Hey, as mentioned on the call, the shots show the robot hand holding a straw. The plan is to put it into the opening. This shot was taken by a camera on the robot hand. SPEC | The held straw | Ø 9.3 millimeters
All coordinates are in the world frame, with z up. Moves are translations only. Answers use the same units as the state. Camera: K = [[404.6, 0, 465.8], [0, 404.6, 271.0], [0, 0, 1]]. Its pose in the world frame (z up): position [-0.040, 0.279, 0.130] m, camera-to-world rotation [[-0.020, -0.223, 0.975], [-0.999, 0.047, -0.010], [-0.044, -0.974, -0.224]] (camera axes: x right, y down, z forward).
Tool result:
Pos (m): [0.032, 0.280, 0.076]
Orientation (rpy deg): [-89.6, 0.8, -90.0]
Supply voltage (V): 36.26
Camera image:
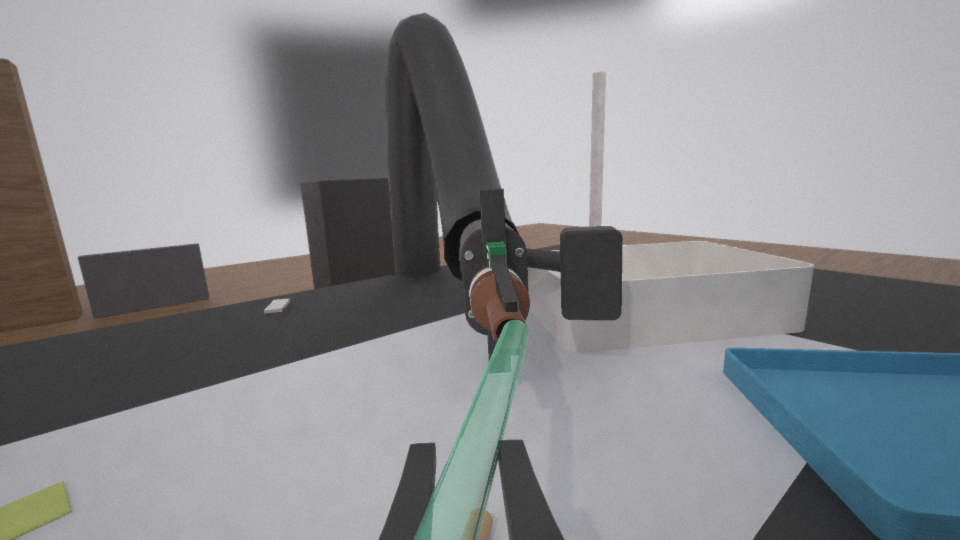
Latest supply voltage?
36.26 V
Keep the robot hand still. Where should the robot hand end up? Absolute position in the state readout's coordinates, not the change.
[0.032, 0.280, 0.076]
